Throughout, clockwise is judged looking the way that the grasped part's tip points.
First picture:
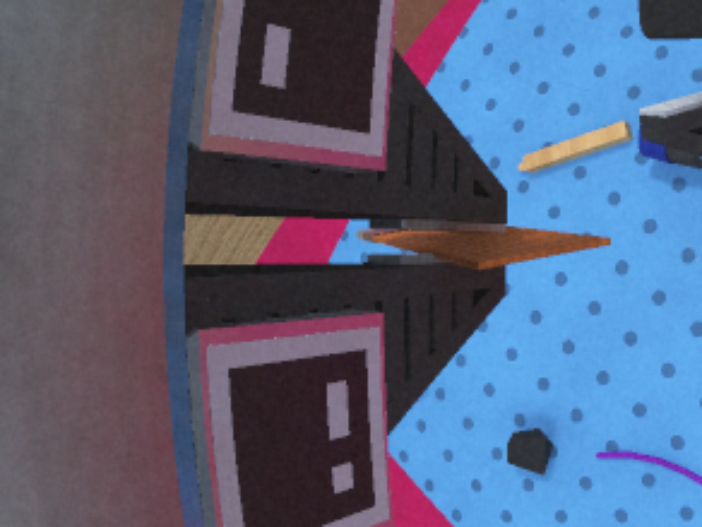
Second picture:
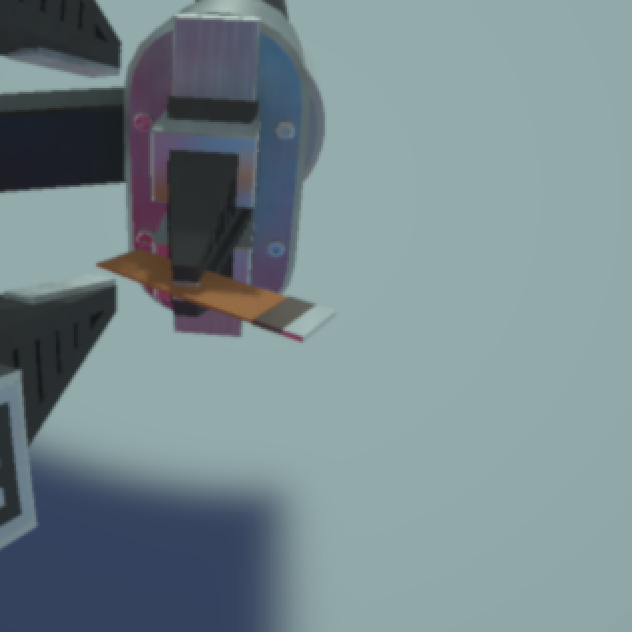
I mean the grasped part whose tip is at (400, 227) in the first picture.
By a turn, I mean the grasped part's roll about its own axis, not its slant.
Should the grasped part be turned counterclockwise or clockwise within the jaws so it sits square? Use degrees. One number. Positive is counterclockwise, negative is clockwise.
-10

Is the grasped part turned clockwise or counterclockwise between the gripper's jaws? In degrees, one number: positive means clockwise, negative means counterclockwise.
-10

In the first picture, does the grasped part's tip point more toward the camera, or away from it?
away
